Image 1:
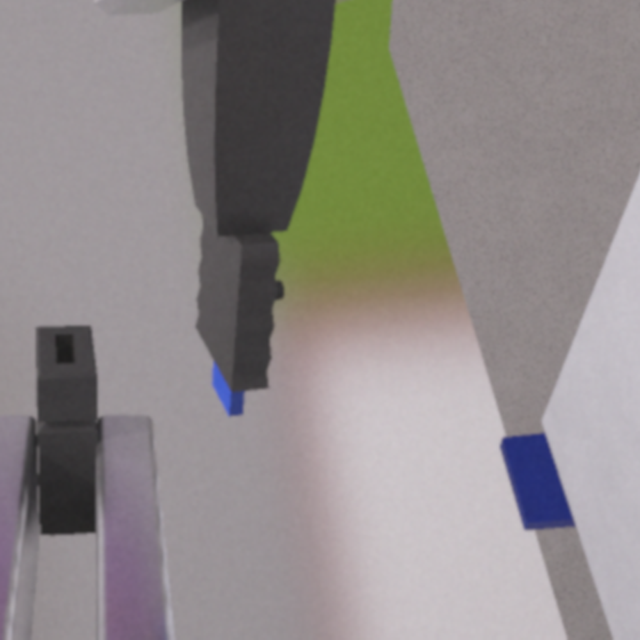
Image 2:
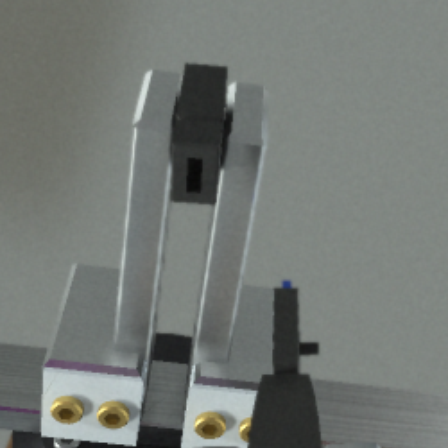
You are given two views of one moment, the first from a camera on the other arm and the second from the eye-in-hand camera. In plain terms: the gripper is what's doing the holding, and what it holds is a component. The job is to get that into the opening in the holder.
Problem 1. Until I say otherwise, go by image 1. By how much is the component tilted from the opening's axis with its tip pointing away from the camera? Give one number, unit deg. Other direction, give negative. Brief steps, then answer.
If it were straight, the component would be seen about 55° from end-on
It's seen about 55° from end-on
Its rear end leans 55 - 55 = 0°
Final answer: 0
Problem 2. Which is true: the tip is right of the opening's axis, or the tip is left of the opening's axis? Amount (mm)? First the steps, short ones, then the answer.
Tip at (227, 400), opening at (65, 348)
Gap along the axis ≈ 4.6 mm
Pushed straight in, it lands at (224, 438)
Its miss has a component of 160.8 px right
Scale that way ≈ 9.31 px/mm
Offset = 160.8 / 9.31 = 17.3 mm
Final answer: 17.3 mm right
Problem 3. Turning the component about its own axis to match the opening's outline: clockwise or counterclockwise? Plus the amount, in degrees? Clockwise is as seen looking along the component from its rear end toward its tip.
7° clockwise
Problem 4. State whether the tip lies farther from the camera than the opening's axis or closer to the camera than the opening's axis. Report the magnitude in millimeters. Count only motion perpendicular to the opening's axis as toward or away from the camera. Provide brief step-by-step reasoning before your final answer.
Image 1: tip at (227, 400), opening at (65, 348)
Image 2: tip at (287, 292), opening at (194, 175)
Let g be the gap along the axis, d the offset away from image 1's camera, and s the offset to the right in image 1
s ≈ 17.3 mm
In image 1 it looks -5.2 mm out along the axis: 0.85 g + 0.53 d - 0.05 s = -5.2
In image 2 it looks 15.9 mm out along the axis: 0.6 g - 0.8 d + 0.04 s = 15.9
Solving: g = 4.6 mm, d = -15.6 mm
Final answer: 15.6 mm closer
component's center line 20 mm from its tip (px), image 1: (240, 214)
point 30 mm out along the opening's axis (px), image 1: (62, 99)
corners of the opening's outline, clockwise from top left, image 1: (54, 334), (73, 333), (75, 363), (56, 364)
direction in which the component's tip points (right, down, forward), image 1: [-0.01, 0.92, 0.40]
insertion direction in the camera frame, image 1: [-0.01, 0.92, 0.40]
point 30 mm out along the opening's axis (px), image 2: (174, 322)
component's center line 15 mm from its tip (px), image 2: (286, 365)
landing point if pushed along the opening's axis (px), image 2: (287, 272)
